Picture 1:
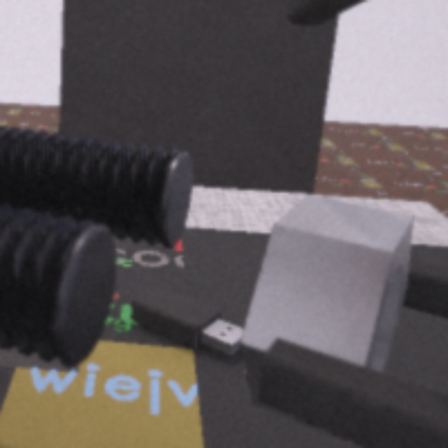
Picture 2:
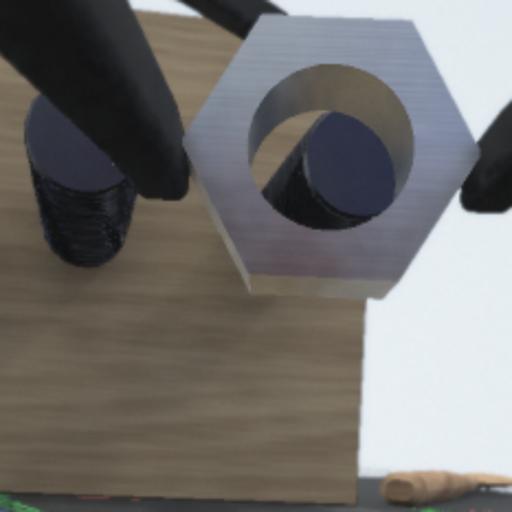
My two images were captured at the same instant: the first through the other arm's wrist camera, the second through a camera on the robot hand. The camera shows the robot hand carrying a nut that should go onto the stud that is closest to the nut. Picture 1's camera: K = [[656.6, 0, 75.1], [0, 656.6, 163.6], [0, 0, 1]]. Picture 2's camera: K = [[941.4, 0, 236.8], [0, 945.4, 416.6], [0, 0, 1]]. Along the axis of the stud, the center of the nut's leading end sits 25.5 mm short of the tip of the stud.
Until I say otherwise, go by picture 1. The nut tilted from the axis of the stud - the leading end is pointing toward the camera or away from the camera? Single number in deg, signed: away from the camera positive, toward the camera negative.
10
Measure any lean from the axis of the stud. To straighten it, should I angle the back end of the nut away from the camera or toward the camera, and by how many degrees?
Away from the camera, 10 degrees
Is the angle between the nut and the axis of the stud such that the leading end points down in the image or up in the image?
up
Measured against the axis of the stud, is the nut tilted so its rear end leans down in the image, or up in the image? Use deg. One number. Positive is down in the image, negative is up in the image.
4
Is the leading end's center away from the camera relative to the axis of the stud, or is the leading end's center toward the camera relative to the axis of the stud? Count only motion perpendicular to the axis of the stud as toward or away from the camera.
toward
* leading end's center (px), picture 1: (279, 296)
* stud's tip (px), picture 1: (181, 200)
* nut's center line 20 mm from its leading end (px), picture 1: (384, 327)
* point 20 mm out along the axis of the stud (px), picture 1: (268, 215)
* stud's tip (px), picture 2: (360, 160)
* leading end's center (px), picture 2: (322, 183)
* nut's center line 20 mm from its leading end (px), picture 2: (330, 147)
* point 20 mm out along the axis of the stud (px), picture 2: (393, 129)
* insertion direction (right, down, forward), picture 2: [-0.16, 0.00, 0.99]
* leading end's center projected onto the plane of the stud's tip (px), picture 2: (289, 215)
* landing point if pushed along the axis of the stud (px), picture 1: (160, 270)
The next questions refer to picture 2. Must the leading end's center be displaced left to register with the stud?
no
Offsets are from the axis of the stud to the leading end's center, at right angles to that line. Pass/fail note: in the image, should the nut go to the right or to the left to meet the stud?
To the right
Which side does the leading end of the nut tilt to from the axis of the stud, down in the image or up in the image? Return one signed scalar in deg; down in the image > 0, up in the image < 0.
1
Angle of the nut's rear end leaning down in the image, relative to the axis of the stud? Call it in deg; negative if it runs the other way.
-1
